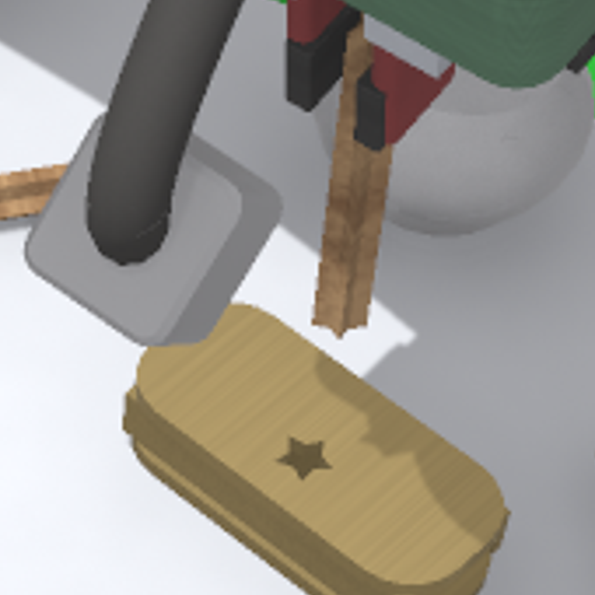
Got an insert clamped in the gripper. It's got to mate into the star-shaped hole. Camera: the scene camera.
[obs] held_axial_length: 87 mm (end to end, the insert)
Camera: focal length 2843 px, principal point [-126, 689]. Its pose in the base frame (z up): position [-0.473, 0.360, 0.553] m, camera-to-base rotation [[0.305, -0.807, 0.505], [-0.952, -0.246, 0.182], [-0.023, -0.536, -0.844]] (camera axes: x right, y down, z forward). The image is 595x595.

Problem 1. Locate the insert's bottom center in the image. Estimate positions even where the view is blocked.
[338, 321]
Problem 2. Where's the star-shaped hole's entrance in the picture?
[304, 457]
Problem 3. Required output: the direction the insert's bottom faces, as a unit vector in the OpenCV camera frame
[0.04, 0.56, 0.83]
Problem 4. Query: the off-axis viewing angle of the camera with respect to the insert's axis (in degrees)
41 degrees
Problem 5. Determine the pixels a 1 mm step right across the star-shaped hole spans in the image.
4.4
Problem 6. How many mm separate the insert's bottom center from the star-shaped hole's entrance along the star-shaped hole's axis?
44.8 mm
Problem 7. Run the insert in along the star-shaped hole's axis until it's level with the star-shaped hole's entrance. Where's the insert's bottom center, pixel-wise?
[316, 446]
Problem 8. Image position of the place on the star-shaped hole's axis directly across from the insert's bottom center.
[326, 333]
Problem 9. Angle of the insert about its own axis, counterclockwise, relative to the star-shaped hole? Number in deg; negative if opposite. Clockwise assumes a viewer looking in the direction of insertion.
5
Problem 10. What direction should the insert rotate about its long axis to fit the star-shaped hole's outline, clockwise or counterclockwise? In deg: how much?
Clockwise, 5 degrees
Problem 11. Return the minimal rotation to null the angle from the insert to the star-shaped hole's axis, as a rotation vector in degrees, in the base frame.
[2, -1, 0]
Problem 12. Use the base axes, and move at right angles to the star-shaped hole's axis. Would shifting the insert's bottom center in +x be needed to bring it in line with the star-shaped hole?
No
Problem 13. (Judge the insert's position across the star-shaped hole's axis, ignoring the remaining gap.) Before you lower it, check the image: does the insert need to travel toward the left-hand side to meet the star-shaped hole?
Yes
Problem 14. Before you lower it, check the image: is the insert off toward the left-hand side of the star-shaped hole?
No
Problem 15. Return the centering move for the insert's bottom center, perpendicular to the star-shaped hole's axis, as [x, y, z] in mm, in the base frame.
[-4.1, 1.8, 0.0]
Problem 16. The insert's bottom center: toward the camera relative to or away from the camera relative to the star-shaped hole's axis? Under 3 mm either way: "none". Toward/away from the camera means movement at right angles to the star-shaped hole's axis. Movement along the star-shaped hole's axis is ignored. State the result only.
Away
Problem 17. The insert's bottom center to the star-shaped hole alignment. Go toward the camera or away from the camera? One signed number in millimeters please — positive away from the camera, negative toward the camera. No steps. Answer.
-3.9
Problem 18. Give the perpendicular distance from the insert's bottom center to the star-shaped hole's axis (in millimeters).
4.5 mm
